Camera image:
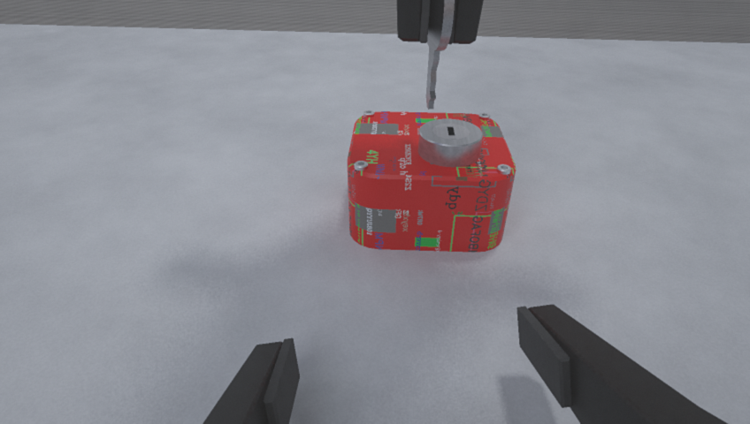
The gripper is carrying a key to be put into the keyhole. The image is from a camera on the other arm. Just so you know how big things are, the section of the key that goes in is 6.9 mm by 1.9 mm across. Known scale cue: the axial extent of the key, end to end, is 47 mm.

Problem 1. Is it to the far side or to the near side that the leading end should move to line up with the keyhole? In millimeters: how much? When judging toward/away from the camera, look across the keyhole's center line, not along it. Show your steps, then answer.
Leading end at (430, 108), keyhole at (451, 131)
Gap along the axis ≈ 6.6 mm
Pushed straight in, it lands at (428, 125)
Its miss has a component of 4.4 px to the far side
Scale that way ≈ 1.19 px/mm
Offset = 4.4 / 1.19 = 3.7 mm
=> near side, 3.7 mm
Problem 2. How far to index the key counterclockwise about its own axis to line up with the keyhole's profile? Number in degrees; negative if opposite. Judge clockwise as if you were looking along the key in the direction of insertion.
-10
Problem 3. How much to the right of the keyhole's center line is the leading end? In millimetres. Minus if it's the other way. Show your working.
Leading end at (430, 108), keyhole at (451, 131)
Gap along the axis ≈ 6.6 mm
Pushed straight in, it lands at (428, 125)
Its miss has a component of 22.4 px left
Scale that way ≈ 2.84 px/mm
Offset = 22.4 / 2.84 = 7.9 mm
=> -7.9
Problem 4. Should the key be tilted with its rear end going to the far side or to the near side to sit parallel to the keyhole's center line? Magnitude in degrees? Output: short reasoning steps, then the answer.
If it were straight, the key would be seen about 68° from end-on
It's seen about 68° from end-on
Its rear end leans 68 - 68 = 0°
=> 0 degrees
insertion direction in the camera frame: [-0.01, 0.83, 0.56]
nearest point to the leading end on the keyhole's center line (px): (452, 113)
